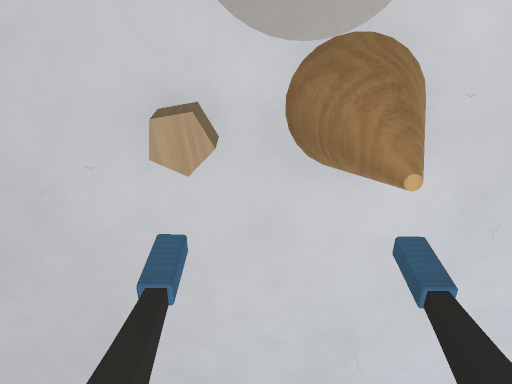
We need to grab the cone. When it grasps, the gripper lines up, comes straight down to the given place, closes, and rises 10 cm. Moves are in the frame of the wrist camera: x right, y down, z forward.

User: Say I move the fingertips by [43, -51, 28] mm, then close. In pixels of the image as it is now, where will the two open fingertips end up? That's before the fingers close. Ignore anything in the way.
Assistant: [313, 100] and [482, 101]

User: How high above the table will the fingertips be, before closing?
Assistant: 82 mm

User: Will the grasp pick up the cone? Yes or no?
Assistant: No
